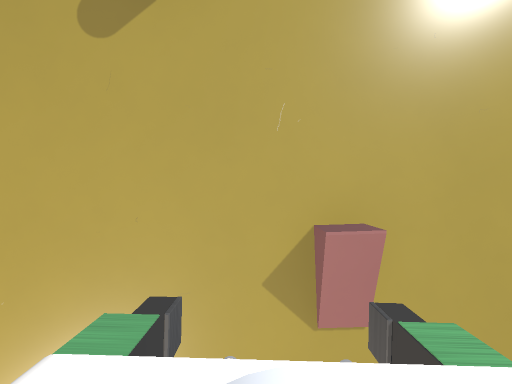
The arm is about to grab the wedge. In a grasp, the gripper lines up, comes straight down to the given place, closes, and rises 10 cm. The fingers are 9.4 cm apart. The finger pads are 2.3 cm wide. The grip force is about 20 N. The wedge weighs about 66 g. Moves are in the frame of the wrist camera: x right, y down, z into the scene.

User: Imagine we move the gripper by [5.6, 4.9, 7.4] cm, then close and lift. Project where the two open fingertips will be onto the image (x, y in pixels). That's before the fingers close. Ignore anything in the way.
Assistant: [280, 343] and [406, 346]

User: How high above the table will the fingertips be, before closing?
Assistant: 1.2 cm

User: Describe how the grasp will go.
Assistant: The fingers miss it, and close on air.

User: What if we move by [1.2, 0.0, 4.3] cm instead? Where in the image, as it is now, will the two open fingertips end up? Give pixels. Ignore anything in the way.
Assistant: [216, 291] and [362, 295]
